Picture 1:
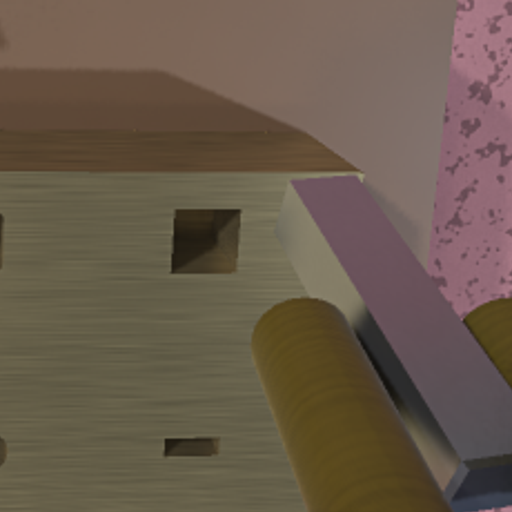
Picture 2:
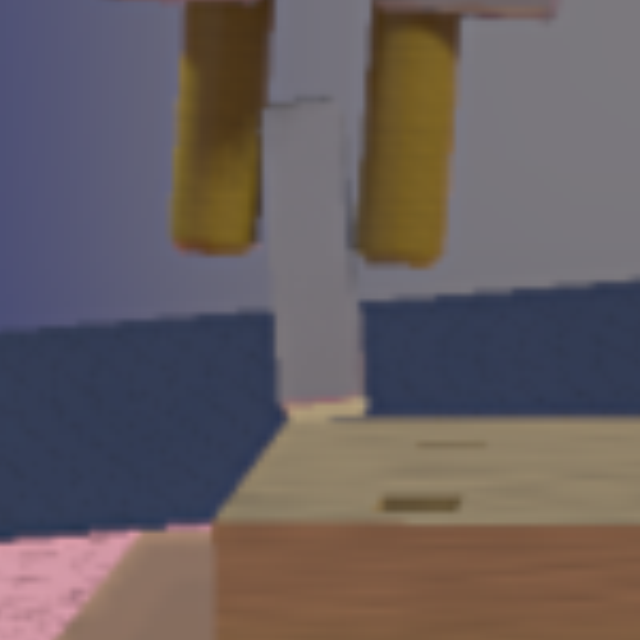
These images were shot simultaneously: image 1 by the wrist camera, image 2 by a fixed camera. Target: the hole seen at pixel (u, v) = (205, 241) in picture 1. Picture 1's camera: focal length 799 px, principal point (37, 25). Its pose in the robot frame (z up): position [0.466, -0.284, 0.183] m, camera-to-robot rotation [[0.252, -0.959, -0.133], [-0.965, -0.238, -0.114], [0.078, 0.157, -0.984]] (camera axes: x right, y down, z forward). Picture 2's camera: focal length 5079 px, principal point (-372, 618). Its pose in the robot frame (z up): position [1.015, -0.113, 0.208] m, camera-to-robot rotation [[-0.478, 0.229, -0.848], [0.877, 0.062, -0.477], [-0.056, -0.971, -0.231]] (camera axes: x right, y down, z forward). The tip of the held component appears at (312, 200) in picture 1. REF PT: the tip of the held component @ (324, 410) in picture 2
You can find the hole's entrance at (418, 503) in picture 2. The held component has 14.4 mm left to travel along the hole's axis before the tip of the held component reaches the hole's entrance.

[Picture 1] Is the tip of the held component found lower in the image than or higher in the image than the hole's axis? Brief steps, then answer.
Tip at (312, 200), hole at (205, 241)
Gap along the axis ≈ 14.4 mm
Pushed straight in, it lands at (273, 165)
Its miss has a component of 74.5 px up in the image
Scale that way ≈ 6.19 px/mm
Offset = 74.5 / 6.19 = 12.0 mm
So: Higher
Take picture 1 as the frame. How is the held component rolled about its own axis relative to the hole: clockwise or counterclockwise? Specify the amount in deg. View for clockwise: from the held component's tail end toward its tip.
2 degrees counterclockwise
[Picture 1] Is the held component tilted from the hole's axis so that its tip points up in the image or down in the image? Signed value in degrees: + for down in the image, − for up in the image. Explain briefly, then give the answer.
Tip at (312, 200)
30 mm back along its center line: (441, 405)
If it were straight, that would be at (439, 314)
The difference has a component of 107.0 px down in the image
At about 9.12 px/mm, that's 107.0 / 9.12 = 11.7 mm
Its tail end leans asin(11.7 / 30) = 23° that way, so its tip points up in the image
So: -23
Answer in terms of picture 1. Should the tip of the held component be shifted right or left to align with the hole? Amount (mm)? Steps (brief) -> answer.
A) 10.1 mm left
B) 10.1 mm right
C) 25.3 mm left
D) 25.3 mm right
Tip at (312, 200), hole at (205, 241)
Gap along the axis ≈ 14.4 mm
Pushed straight in, it lands at (273, 165)
Its miss has a component of 64.2 px right
Scale that way ≈ 6.35 px/mm
Offset = 64.2 / 6.35 = 10.1 mm
So: A
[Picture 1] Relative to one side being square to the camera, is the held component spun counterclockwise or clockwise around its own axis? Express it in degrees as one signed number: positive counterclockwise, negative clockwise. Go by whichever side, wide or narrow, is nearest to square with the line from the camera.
-35
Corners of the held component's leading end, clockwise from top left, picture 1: (290, 179), (348, 175), (333, 220), (277, 225)
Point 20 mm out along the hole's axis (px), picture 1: (249, 306)
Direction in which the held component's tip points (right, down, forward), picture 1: [-0.16, -0.53, 0.83]
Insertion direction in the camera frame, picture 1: [-0.08, -0.16, 0.98]
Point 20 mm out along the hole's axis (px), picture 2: (415, 347)
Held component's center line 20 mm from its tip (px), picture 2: (312, 253)
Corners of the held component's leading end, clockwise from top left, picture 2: (285, 407), (353, 400), (362, 414), (295, 420)
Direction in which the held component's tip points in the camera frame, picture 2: [0.05, 0.98, -0.18]
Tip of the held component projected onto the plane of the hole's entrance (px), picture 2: (327, 524)
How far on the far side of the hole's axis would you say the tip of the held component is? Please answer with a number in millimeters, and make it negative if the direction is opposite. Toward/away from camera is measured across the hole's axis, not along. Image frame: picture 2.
-10.9
